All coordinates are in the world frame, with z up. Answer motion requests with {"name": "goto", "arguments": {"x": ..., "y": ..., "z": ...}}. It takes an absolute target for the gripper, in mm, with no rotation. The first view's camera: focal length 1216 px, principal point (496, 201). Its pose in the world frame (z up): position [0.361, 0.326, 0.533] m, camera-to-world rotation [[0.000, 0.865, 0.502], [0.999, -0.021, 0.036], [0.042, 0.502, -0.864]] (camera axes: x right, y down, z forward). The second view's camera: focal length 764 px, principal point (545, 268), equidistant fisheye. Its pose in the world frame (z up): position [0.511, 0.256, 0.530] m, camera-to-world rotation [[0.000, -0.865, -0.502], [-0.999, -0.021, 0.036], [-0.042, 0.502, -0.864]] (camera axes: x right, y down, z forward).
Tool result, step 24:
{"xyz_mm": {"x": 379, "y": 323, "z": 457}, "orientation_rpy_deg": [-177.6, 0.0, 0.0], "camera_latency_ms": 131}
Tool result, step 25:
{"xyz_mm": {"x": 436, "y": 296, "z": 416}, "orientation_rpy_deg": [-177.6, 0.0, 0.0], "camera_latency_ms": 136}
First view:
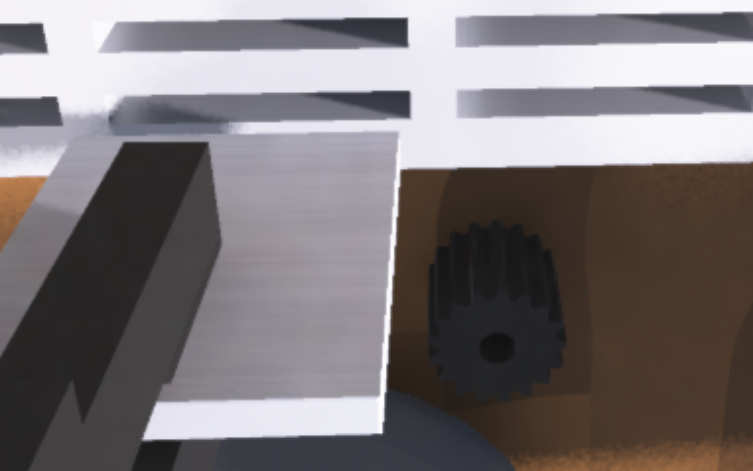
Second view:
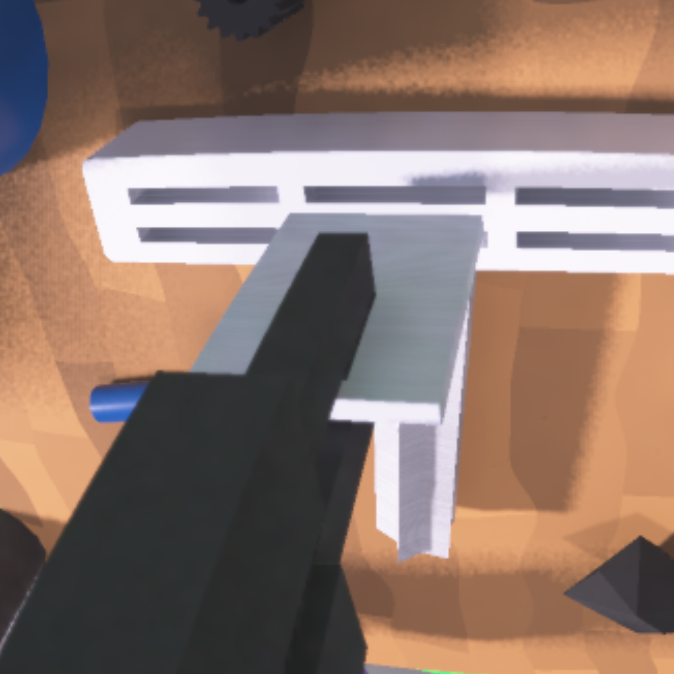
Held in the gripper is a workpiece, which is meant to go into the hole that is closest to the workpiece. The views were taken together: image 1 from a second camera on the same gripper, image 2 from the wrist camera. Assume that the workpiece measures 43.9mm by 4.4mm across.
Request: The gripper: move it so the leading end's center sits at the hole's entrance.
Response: {"name": "goto", "arguments": {"x": 436, "y": 297, "z": 403}}
